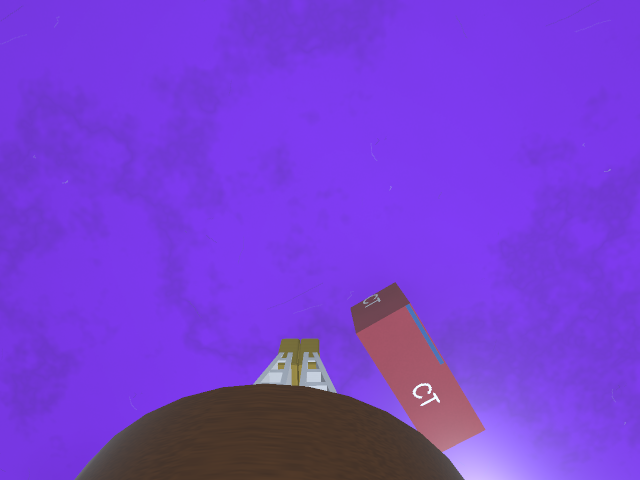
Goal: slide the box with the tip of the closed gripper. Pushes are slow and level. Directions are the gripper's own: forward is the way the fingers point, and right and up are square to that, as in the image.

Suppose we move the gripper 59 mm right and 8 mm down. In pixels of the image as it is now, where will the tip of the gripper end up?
[437, 370]

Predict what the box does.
It slides, and turns clockwise by about 30° (seen from above).

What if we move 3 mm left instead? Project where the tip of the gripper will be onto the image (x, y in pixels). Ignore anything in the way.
[293, 354]

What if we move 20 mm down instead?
[301, 396]

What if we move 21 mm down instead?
[301, 399]
